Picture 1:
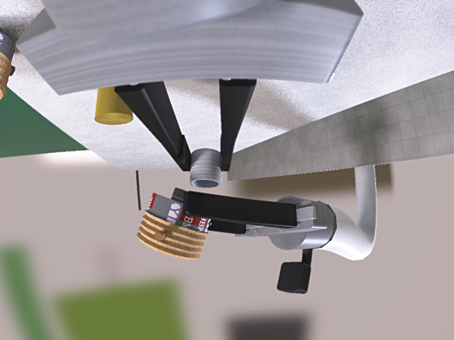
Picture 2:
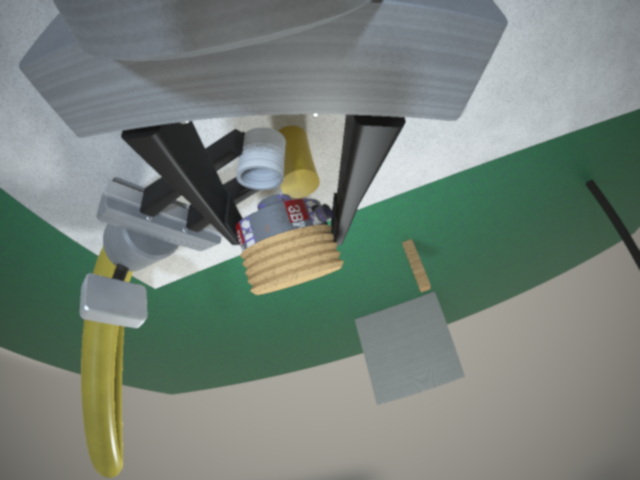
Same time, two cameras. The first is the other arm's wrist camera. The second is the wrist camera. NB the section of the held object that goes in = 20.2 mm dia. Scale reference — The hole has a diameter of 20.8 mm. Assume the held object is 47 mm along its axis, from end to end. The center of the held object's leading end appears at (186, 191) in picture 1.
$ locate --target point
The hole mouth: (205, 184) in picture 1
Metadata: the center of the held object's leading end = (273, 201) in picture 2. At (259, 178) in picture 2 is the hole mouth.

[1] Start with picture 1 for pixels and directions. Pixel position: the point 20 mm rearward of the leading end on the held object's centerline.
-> (178, 215)

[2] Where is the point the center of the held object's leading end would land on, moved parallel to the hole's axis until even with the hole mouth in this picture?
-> (187, 182)

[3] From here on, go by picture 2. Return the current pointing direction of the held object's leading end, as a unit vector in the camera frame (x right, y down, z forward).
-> [-0.31, -0.94, 0.16]

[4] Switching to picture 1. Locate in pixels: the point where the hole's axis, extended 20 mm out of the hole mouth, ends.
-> (204, 208)

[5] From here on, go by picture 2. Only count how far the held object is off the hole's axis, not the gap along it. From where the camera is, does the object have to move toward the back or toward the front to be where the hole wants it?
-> front

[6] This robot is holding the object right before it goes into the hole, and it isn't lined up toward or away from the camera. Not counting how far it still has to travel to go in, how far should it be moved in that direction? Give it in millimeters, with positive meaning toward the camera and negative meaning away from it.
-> +11.6 mm

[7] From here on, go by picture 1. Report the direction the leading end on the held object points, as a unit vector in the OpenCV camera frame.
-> [0.32, -0.93, 0.20]

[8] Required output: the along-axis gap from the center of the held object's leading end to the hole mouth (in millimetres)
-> 7.4

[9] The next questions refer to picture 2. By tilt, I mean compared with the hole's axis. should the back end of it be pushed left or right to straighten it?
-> left

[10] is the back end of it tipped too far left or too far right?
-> right

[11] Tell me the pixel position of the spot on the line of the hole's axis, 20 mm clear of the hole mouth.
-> (256, 211)

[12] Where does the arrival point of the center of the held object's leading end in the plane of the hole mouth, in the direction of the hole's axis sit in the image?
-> (274, 189)

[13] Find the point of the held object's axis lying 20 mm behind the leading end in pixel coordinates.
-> (283, 234)

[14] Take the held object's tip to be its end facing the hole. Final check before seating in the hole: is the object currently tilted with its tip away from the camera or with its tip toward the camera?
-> It is tilted with its tip 6° toward the camera.

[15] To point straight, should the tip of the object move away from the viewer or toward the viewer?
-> away

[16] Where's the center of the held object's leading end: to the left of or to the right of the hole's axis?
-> right
